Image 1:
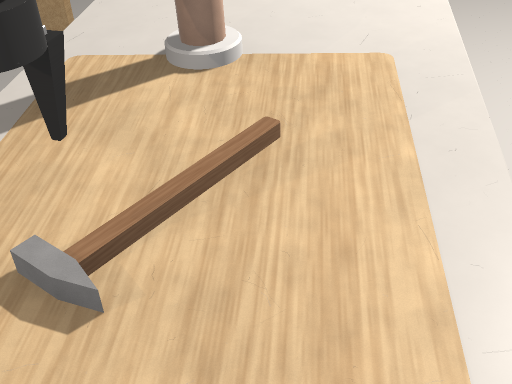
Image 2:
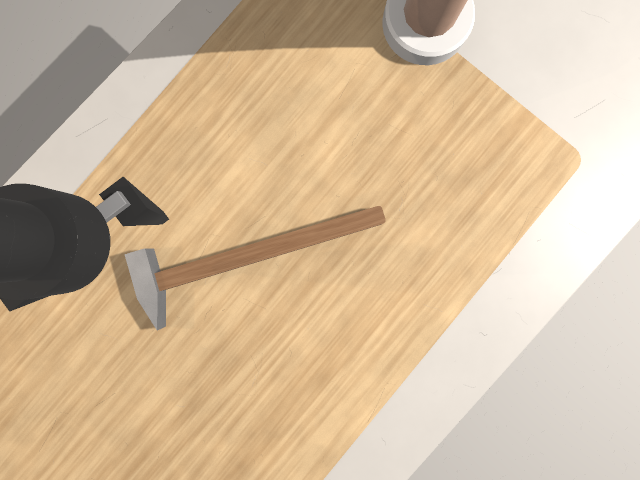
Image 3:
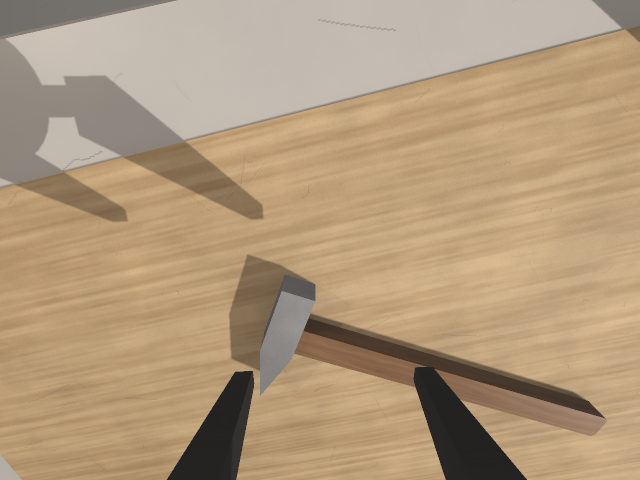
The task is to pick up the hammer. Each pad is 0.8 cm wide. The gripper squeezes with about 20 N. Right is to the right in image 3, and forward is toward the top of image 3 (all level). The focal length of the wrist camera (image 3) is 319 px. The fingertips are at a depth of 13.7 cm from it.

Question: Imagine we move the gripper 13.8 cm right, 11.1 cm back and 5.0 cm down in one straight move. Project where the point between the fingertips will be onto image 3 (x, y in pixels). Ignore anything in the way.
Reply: [522, 442]

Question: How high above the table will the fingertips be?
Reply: 2.2 cm

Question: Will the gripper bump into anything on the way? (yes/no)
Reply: no

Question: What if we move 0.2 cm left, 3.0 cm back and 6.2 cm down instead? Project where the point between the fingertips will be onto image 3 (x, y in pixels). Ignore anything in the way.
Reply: [324, 339]

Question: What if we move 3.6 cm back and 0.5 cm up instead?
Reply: [333, 445]

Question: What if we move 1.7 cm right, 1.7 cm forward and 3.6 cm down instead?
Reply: [364, 296]

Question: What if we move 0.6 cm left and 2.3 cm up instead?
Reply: [321, 421]

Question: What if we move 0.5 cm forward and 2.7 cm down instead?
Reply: [331, 326]

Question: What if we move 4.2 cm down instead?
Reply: [329, 318]
